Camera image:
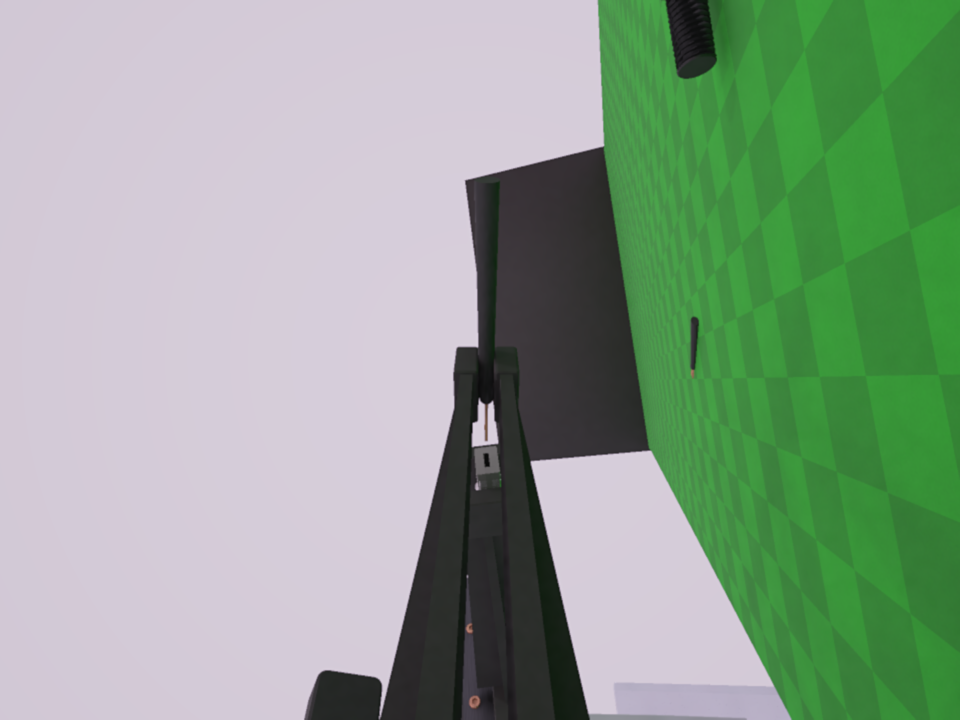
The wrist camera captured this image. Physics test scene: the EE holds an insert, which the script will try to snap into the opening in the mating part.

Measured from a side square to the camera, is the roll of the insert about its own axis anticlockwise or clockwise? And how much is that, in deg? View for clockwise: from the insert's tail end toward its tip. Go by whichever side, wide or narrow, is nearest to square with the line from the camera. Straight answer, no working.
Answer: 2° anticlockwise
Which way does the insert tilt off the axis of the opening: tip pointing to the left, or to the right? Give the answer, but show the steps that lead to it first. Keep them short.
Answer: Tip at (486, 436)
50 mm back along its center line: (486, 297)
If it were straight, that would be at (469, 301)
The difference has a component of 18.2 px to the right
At about 3.49 px/mm, that's 18.2 / 3.49 = 5.2 mm
Its tail end leans asin(5.2 / 50) = 6° that way, so its tip points to the left
=> left
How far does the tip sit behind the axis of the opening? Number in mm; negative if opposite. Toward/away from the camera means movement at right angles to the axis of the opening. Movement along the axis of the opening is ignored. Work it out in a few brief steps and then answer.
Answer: Tip at (486, 436), opening at (486, 459)
Gap along the axis ≈ 11.7 mm
Pushed straight in, it lands at (489, 461)
Its miss has a component of 1.8 px toward the viewer
Scale that way ≈ 2.0 px/mm
Offset = 1.8 / 2.0 = 0.9 mm
=> -0.9
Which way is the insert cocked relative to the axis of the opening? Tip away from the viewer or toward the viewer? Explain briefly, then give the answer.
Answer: If it were straight, the insert would be seen about 49° from end-on
It's seen about 52° from end-on
Its tail end leans 52 - 49 = 3° away from the viewer, so its tip points toward the viewer
=> toward
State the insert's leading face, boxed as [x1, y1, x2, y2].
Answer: [484, 430, 488, 441]
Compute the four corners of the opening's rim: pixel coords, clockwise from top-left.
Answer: (483, 453), (488, 452), (490, 466), (484, 467)
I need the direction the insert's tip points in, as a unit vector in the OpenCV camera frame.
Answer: [0.01, 0.88, 0.48]
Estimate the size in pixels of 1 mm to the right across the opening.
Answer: 2.8
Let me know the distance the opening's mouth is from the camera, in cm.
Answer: 17.8 cm
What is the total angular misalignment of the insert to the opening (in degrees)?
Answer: 7
